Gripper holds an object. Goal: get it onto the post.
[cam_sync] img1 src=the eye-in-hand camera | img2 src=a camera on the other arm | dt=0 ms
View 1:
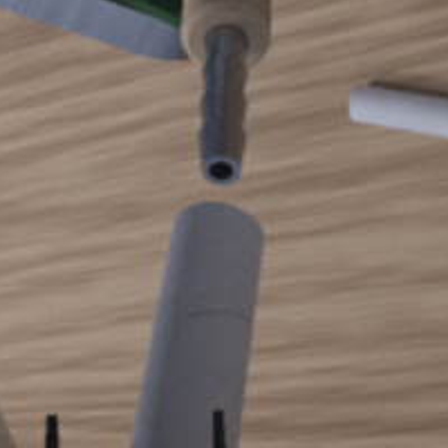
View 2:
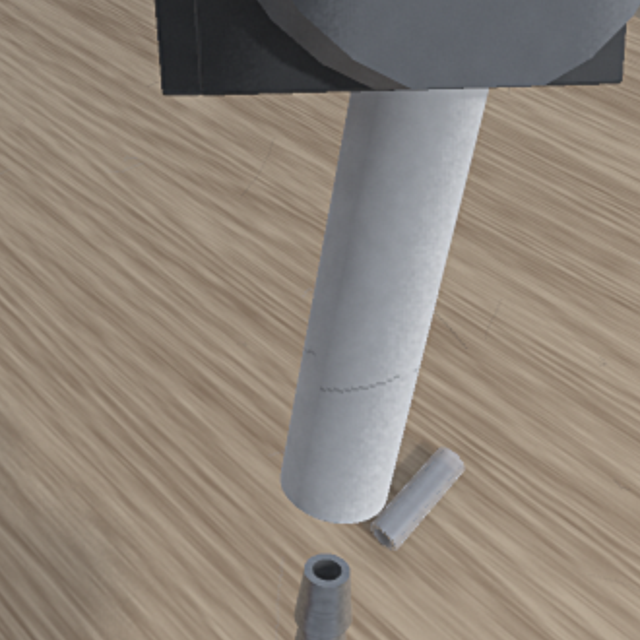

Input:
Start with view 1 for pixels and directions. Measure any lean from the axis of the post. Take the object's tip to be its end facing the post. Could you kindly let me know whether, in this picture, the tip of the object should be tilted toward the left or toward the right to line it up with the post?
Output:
The tip should be tilted toward the left.

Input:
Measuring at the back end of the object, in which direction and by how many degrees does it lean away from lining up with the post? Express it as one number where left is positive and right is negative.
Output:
+5°

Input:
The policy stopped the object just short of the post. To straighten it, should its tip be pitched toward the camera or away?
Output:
Its tip should be pitched away from the camera.

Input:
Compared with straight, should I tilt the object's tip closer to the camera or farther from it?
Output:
Farther from the camera.
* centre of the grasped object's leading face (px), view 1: (218, 230)
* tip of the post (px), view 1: (221, 170)
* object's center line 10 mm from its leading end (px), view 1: (200, 341)
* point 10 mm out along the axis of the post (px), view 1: (217, 267)
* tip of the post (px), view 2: (327, 569)
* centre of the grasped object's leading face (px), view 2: (332, 488)
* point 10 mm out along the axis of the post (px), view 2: (339, 440)
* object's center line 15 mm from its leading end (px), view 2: (377, 280)
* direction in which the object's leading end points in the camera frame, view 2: [-0.17, 0.93, 0.33]
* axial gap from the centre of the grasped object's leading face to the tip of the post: 7 mm
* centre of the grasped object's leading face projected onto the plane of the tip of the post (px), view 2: (325, 570)
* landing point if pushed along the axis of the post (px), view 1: (220, 169)
